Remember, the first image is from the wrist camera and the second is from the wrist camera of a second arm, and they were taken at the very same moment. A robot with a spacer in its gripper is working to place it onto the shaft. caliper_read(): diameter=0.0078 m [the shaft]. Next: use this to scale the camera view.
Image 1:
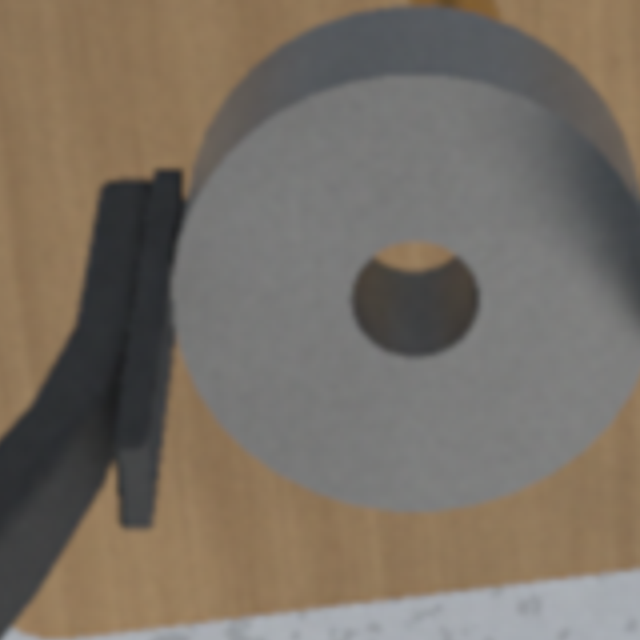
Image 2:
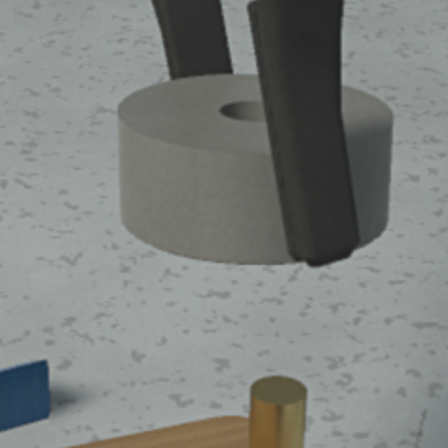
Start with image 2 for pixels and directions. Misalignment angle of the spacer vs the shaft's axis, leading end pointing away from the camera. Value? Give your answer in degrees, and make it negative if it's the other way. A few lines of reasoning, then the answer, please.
Leading end at (254, 217)
10 mm back along its center line: (255, 142)
If it were straight, that would be at (257, 144)
The difference has a component of 2.5 px farther from the camera
At about 3.01 px/mm, that's 2.5 / 3.01 = 0.8 mm
Its back end leans asin(0.8 / 10) = 5° that way, so its leading end points closer to the camera
=> -5
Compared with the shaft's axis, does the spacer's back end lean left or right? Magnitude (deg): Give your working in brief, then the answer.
Leading end at (254, 217)
10 mm back along its center line: (255, 142)
If it were straight, that would be at (257, 144)
The difference has a component of 2.1 px left
At about 7.83 px/mm, that's 2.1 / 7.83 = 0.3 mm
Its back end leans asin(0.3 / 10) = 2° that way, so its leading end points right
=> Left, 2°
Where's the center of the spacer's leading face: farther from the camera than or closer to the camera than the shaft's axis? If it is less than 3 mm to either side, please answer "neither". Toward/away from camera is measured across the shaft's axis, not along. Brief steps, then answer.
Image 2: leading end at (254, 217), shaft at (278, 390)
Image 1: leading end at (413, 215), shaft at (478, 86)
Let g be the gap along the axis, d the offset away from image 2's camera, and s the offset to the right in image 2
s ≈ -4.1 mm
In image 2 it looks 22.3 mm out along the axis: 0.87 g + 0.5 d + 0.01 s = 22.3
In image 1 it looks 8.1 mm out along the axis: 0.4 g - 0.56 d - 0.72 s = 8.1
Solving: g = 22.0 mm, d = 6.5 mm
=> Farther
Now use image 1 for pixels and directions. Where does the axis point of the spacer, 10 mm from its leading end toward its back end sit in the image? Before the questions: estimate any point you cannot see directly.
(414, 274)
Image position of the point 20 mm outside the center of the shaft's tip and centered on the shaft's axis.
(508, 184)
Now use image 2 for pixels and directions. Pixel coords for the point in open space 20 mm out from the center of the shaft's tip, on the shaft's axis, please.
(285, 254)
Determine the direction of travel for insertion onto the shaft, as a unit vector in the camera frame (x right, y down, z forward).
[-0.06, 0.83, 0.56]
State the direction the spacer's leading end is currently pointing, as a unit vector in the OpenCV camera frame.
[-0.03, 0.87, 0.49]
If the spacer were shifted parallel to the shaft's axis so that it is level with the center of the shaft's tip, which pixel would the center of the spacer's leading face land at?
(249, 364)
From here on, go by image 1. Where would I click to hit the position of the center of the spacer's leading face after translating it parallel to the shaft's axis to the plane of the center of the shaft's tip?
(389, 104)
